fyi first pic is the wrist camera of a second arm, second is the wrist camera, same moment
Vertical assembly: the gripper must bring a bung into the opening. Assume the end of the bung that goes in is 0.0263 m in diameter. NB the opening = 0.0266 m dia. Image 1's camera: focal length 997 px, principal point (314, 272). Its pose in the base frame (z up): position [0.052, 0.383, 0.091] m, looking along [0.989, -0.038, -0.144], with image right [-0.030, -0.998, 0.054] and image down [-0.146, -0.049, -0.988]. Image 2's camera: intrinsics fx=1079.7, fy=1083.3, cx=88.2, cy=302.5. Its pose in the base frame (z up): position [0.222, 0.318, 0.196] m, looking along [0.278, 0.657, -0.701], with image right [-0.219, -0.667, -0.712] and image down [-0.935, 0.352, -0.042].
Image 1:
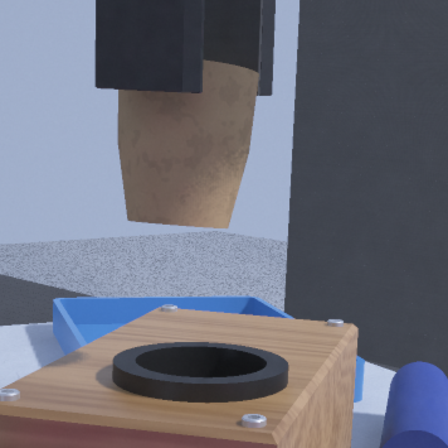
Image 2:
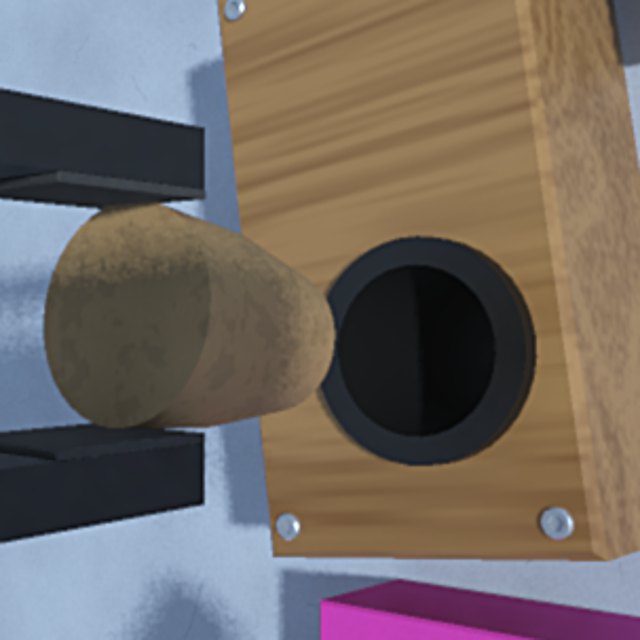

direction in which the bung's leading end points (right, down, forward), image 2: [0.71, 0.13, 0.69]
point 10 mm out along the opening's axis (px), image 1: (203, 312)
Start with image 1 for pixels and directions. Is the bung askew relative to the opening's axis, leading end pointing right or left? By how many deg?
2 degrees left
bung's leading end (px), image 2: (272, 340)
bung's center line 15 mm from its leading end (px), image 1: (183, 149)
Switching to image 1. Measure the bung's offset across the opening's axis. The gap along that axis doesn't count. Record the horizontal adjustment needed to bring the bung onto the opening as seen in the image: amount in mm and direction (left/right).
5.7 mm right
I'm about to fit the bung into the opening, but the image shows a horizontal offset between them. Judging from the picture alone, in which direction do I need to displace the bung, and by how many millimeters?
Right, 5.7 mm.
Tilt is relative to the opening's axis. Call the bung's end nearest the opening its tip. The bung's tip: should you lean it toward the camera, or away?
away
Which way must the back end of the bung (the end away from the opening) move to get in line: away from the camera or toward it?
Toward it
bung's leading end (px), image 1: (178, 224)
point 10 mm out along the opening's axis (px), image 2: (378, 349)
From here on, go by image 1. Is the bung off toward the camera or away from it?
away
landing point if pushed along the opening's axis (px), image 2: (373, 343)
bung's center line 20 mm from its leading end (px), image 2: (180, 323)
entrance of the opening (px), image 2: (412, 350)
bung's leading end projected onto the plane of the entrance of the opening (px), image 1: (173, 356)
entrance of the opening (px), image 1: (201, 361)
